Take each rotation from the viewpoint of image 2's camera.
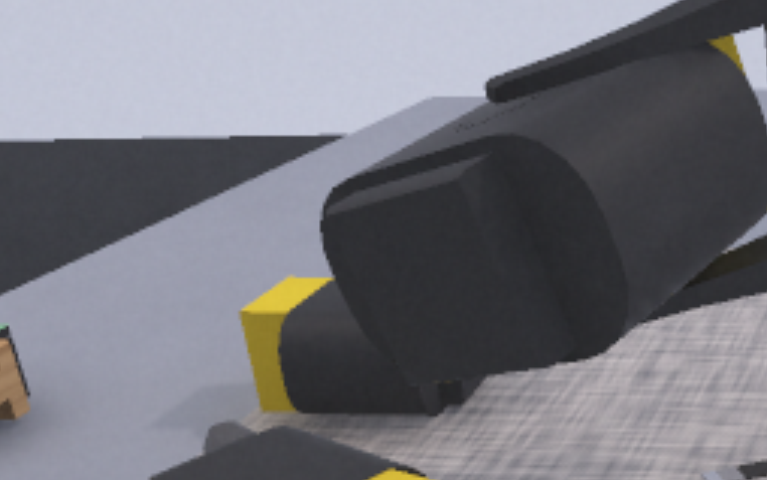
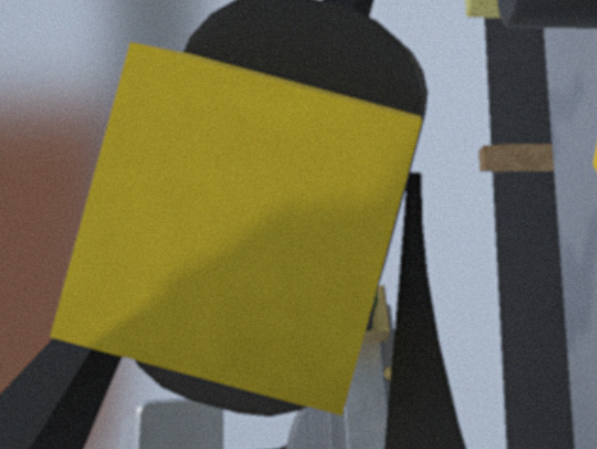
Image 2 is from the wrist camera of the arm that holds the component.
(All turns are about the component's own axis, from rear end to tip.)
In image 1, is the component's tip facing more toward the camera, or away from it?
Toward
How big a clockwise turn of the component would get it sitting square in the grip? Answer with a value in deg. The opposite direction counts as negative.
-15.1
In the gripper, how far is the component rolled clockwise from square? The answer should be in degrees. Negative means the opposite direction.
15.1
